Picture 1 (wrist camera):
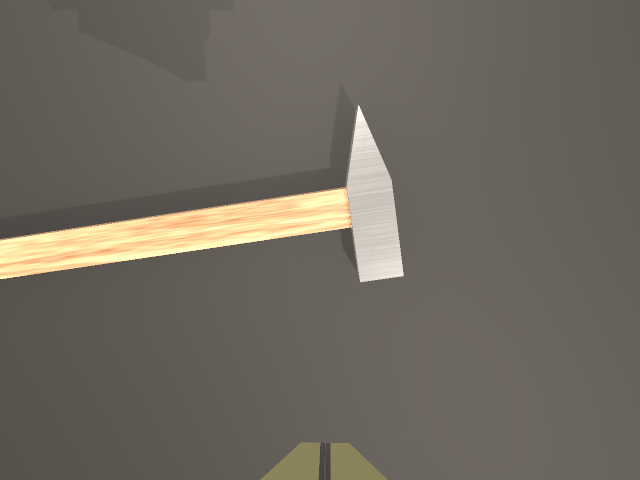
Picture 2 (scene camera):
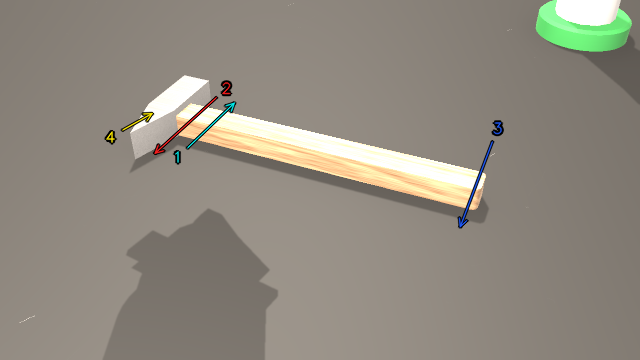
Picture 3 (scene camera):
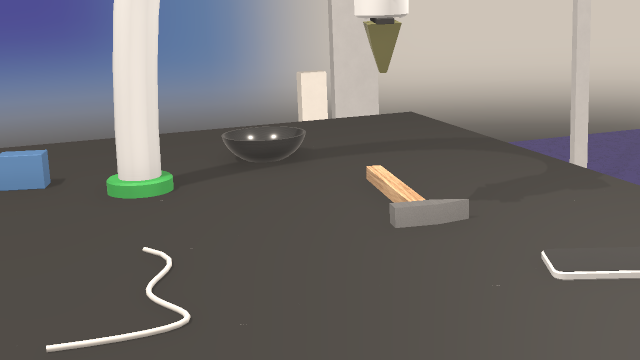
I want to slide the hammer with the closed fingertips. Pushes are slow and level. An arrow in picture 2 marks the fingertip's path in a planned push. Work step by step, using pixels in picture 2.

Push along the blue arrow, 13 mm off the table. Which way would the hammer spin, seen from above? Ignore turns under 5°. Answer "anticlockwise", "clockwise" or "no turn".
Center of mass: [194, 116]
Path: [492, 141] to [460, 226]
Looking along the push, its line passes 224 mm left of the center of mass.
Pushing on the left turns it clockwise.
Answer: clockwise
